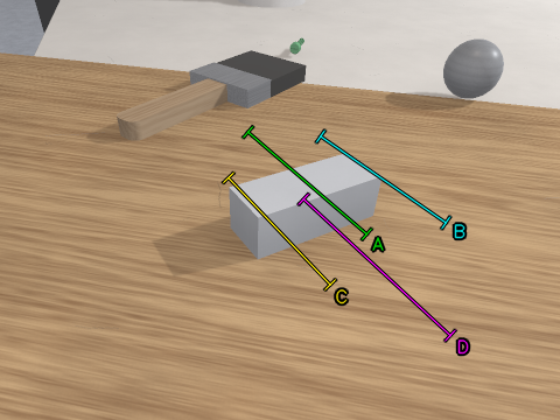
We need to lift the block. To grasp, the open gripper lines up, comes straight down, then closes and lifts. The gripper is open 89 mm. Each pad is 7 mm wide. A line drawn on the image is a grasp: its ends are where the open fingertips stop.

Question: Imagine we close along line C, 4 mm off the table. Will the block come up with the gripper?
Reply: Yes
